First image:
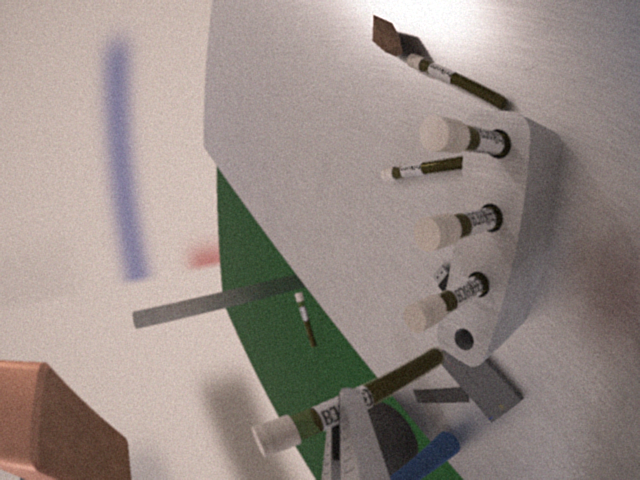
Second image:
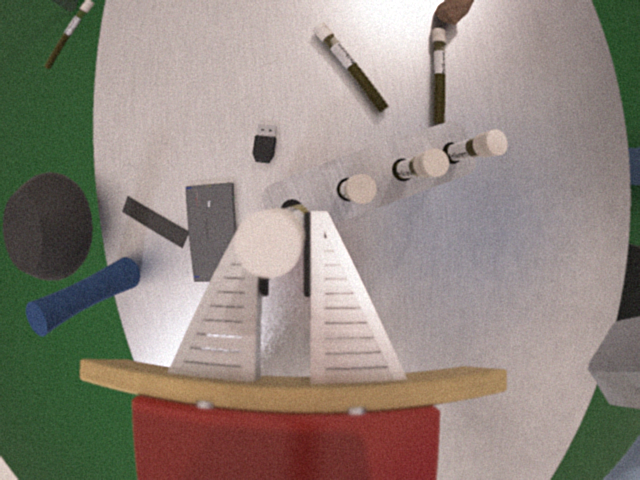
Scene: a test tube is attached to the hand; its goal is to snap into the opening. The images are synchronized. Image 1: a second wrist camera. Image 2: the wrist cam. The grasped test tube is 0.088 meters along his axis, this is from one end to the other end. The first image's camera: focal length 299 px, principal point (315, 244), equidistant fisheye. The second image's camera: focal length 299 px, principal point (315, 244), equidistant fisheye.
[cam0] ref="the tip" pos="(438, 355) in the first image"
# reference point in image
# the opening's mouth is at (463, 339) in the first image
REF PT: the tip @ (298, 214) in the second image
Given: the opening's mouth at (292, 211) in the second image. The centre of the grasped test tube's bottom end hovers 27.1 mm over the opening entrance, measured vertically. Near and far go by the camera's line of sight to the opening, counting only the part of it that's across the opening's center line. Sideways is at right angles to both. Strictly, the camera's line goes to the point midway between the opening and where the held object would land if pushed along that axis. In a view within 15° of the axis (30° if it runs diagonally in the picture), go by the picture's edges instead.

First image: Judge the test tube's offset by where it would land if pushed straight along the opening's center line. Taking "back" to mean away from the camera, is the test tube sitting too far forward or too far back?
too far forward

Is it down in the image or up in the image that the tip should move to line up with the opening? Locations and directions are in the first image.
down

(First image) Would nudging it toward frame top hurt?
Yes

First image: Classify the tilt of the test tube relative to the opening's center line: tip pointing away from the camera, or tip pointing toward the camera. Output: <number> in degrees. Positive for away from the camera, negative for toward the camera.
0

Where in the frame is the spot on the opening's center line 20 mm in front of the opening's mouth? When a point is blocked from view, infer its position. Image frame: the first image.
(441, 355)

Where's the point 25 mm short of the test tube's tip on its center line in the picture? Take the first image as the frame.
(399, 377)

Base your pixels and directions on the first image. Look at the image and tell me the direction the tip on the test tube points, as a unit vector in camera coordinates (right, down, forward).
[0.87, -0.17, 0.46]

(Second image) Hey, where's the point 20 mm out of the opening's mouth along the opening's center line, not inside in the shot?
(288, 213)

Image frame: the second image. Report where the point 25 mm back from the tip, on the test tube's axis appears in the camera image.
(294, 218)

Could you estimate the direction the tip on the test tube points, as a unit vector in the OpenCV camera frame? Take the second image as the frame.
[0.01, -0.16, 0.99]

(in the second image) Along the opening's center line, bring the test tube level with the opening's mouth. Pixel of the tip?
(301, 210)

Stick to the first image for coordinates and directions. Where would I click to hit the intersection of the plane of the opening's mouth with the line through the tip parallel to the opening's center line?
(468, 333)
